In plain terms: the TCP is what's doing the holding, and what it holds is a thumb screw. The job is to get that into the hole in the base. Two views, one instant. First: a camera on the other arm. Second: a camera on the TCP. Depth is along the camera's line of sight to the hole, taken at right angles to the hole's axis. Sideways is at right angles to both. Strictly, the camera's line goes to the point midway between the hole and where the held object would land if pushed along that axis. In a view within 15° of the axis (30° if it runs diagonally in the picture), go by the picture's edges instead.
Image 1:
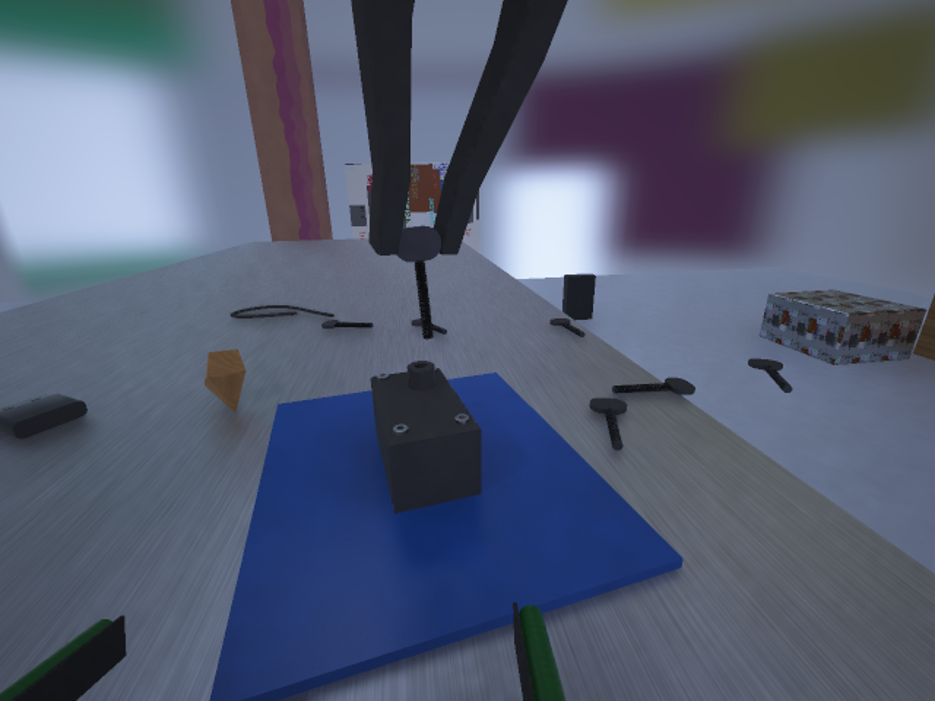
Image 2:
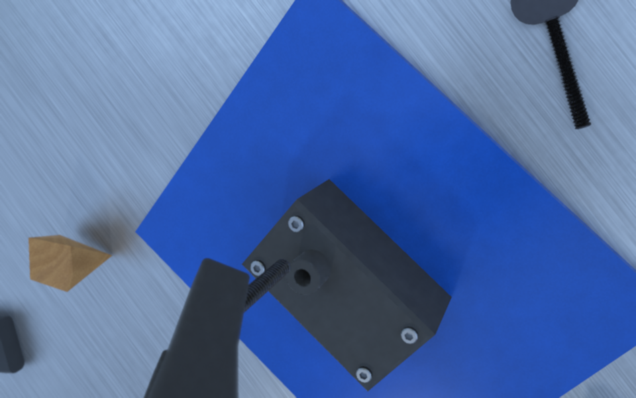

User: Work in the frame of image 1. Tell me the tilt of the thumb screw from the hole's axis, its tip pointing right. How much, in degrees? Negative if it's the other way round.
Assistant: 3
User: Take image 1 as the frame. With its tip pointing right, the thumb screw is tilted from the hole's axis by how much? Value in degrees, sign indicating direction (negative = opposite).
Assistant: 3
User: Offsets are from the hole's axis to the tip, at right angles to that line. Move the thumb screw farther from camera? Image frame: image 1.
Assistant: No
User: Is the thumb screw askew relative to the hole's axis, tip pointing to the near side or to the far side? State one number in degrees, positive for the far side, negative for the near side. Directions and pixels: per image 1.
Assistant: 1
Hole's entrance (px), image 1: (420, 365)
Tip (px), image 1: (428, 337)
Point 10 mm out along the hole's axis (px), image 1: (419, 343)
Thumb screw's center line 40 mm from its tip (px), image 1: (417, 246)
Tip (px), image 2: (283, 266)
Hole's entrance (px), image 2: (302, 277)
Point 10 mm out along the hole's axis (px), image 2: (288, 290)
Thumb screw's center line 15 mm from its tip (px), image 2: (258, 288)
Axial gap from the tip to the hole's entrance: 10 mm
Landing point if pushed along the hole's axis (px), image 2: (298, 254)
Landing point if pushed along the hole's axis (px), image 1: (429, 359)
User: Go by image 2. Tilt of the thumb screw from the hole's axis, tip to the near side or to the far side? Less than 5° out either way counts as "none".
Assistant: none
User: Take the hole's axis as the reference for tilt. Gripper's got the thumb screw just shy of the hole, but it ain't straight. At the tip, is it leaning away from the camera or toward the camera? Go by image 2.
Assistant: Toward
